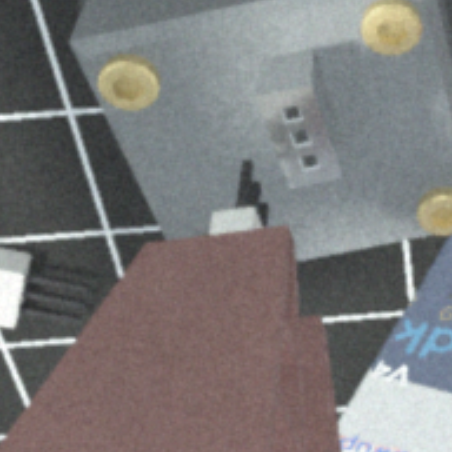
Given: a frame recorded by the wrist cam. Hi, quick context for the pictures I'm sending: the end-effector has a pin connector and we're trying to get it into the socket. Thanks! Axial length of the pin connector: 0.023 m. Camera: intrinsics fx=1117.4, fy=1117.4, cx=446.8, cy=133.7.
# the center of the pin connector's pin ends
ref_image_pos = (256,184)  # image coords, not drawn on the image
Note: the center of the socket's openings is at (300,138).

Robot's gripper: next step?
Tilt the pin connector's back end 5° closer to the camera, pivoting on its tip. Turn it 3° counterclockwise, as seen from its back end. Move the pin connector 4.4 mm right and 6.9 mm closer to the camera. Then slide it straight in.

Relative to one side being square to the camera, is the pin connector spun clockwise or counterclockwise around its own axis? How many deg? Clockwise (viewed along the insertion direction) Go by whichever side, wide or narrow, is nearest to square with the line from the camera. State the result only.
20° counterclockwise
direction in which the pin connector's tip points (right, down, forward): [-0.04, -0.67, 0.75]
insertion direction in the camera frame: [-0.06, -0.59, 0.80]
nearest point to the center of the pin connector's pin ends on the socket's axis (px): (300,141)
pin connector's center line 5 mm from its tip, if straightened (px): (252,212)
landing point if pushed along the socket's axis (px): (256,182)
